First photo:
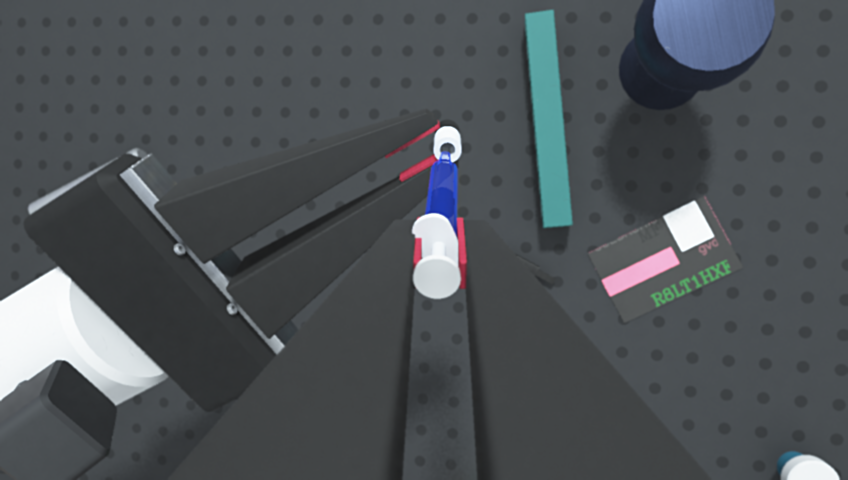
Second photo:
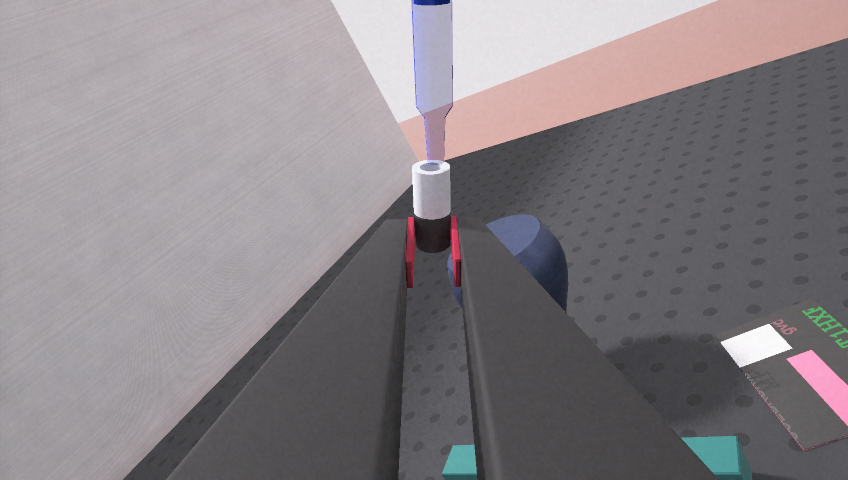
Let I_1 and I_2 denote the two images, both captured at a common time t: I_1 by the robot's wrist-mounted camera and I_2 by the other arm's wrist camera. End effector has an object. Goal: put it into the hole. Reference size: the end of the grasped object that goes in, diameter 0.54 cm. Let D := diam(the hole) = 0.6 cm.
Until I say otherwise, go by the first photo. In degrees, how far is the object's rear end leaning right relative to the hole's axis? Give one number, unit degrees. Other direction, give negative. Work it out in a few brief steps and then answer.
Leading end at (445, 156)
50 mm back along its center line: (441, 215)
If it were straight, that would be at (445, 213)
The difference has a component of 4.1 px left
At about 3.44 px/mm, that's 4.1 / 3.44 = 1.2 mm
Its rear end leans asin(1.2 / 50) = 1° that way, so its leading end points right
Answer: -1
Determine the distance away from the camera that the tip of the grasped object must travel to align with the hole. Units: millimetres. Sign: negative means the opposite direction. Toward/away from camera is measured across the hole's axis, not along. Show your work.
The first photo: leading end at (445, 156), hole at (447, 150)
The second photo: leading end at (435, 161), hole at (431, 166)
Let g be the gap along the axis, d the offset away from the first photo's camera, and s the offset to the right in the first photo
s ≈ -0.9 mm
In the first photo it looks 2.5 mm out along the axis: 0.32 g + 0.95 d + 0.01 s = 2.5
In the second photo it looks 1.3 mm out along the axis: 0.93 g - 0.18 d + 0.33 s = 1.3
Solving: g = 2.1 mm, d = 1.9 mm
Answer: -1.9
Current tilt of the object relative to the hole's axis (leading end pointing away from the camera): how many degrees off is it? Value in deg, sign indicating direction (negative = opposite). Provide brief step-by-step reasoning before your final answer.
If it were straight, the object would be seen about 19° from end-on
It's seen about 20° from end-on
Its rear end leans 20 - 19 = 1° away from the camera, so its leading end points towards the camera
Answer: -1
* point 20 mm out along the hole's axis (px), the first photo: (447, 168)
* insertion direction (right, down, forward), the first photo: [0.02, -0.45, 0.89]
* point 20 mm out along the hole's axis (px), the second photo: (429, 91)
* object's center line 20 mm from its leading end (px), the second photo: (433, 85)
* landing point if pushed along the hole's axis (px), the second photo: (435, 169)
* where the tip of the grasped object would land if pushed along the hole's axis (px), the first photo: (445, 155)
